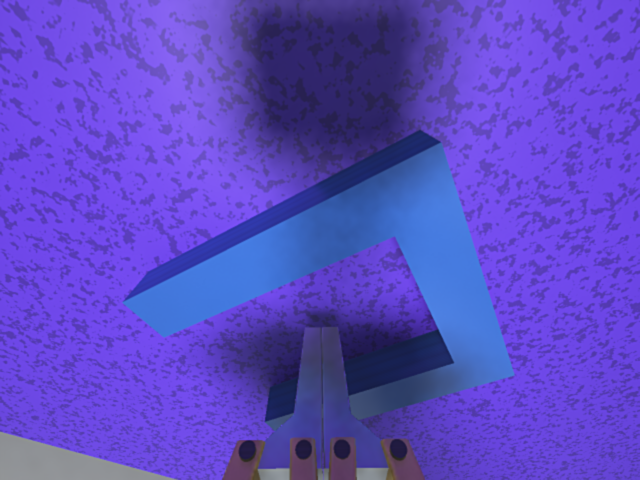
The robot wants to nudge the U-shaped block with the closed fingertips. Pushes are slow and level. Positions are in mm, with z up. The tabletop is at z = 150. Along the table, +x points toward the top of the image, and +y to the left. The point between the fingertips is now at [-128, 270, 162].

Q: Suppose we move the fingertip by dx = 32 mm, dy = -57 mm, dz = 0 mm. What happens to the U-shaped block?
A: It slides along with almost no turn.
